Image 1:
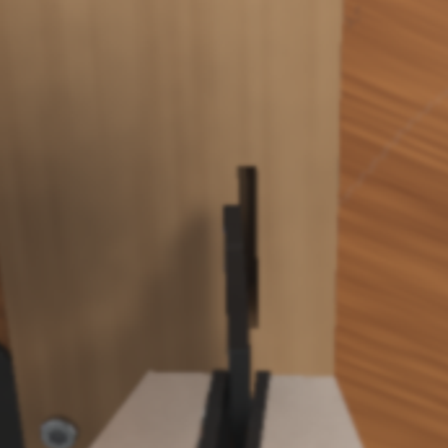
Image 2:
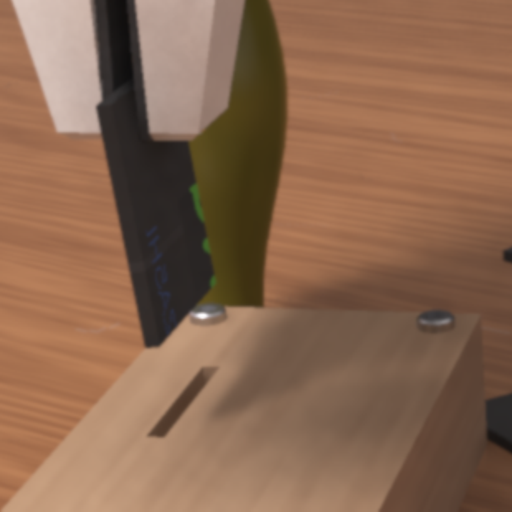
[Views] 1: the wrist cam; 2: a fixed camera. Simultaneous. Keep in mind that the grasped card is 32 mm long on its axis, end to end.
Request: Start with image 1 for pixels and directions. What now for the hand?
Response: Tilt the grasped card's back end 7° left, pivoting on its leading end. Shift the grasped card 0.9 mm right. Then slide it straight in.
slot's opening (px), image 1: x=248, y=250
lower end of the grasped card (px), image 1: x=233, y=292
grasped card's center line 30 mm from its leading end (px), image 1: x=241, y=440
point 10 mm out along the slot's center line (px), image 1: x=242, y=287
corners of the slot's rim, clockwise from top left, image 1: x=237, y=165, x=256, y=165, x=259, y=329, x=241, y=329
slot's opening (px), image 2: x=184, y=400
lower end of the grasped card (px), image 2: x=182, y=315
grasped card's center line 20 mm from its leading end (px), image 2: x=152, y=169
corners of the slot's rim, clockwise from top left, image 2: x=202, y=366, x=220, y=366, x=164, y=437, x=145, y=436
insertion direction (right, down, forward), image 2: [0.06, 0.97, 0.25]
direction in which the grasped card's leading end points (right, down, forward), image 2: [0.17, 0.96, 0.22]
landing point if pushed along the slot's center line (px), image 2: x=189, y=402
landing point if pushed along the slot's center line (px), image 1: x=242, y=246
